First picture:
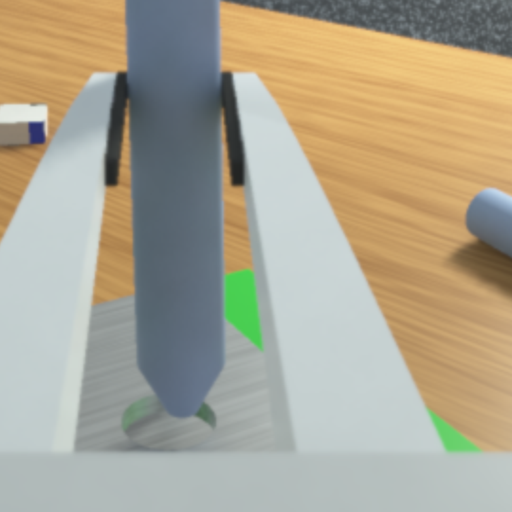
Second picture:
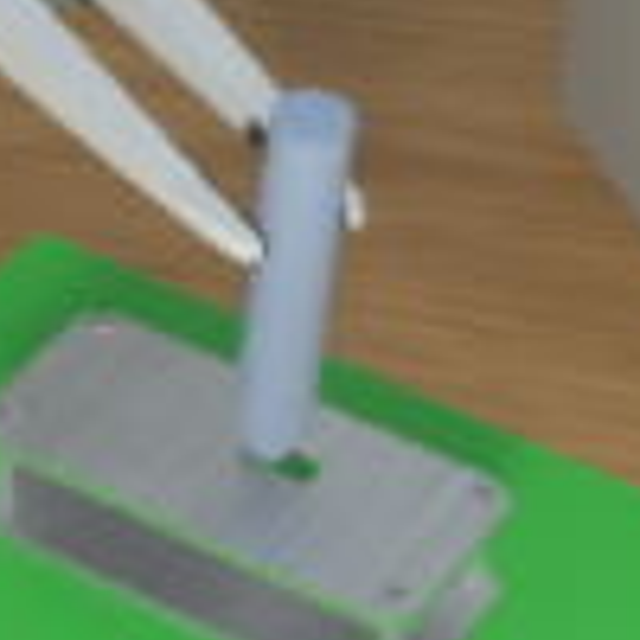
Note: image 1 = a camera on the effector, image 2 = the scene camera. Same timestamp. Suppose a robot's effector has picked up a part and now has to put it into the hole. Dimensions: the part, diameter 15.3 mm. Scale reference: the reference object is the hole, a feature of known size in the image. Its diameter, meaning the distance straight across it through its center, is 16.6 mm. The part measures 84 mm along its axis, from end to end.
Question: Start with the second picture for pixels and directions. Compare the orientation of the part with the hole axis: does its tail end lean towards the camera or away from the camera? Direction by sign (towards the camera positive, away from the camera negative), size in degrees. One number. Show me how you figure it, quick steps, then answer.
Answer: Tip at (268, 453)
50 mm back along its center line: (294, 258)
If it were straight, that would be at (281, 249)
The difference has a component of 7.7 px towards the camera
At about 3.28 px/mm, that's 7.7 / 3.28 = 2.3 mm
Its tail end leans asin(2.3 / 50) = 3° that way, so its tip points away from the camera
Final answer: 3
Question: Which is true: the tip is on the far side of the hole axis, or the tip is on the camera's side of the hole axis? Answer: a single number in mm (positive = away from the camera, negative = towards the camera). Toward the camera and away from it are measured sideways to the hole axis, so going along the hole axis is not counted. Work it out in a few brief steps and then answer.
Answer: The second picture: tip at (268, 453), hole at (279, 460)
The first picture: tip at (182, 409), hole at (168, 420)
Let g be the gap along the axis, d the offset away from the second picture's camera, and s the offset to the right in the second picture
s ≈ -2.3 mm
In the second picture it looks 1.2 mm out along the axis: 0.75 g + 0.66 d = 1.2
In the first picture it looks 1.7 mm out along the axis: 0.83 g - 0.47 d + 0.31 s = 1.7
Solving: g = 2.4 mm, d = -0.9 mm
Final answer: -0.9
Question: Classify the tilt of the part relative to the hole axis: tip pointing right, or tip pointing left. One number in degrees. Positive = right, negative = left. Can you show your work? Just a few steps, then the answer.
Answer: Tip at (268, 453)
50 mm back along its center line: (294, 258)
If it were straight, that would be at (281, 249)
The difference has a component of 13.0 px right
At about 5.39 px/mm, that's 13.0 / 5.39 = 2.4 mm
Its tail end leans asin(2.4 / 50) = 3° that way, so its tip points left
Final answer: -3
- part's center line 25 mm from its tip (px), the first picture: (179, 274)
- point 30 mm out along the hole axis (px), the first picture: (166, 263)
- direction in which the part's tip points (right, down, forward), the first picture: [0.02, 0.98, 0.19]
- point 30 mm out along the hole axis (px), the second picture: (287, 341)
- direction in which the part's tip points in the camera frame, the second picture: [-0.11, 0.78, 0.61]
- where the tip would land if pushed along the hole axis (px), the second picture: (267, 462)
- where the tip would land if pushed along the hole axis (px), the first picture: (182, 421)
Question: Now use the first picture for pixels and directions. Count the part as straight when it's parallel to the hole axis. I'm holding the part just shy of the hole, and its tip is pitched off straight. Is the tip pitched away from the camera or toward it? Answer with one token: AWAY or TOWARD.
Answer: TOWARD
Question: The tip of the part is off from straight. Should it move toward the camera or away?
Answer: away
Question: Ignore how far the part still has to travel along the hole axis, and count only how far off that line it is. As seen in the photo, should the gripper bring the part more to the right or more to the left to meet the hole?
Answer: It should bring it more to the left.
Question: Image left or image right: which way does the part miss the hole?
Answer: Image right
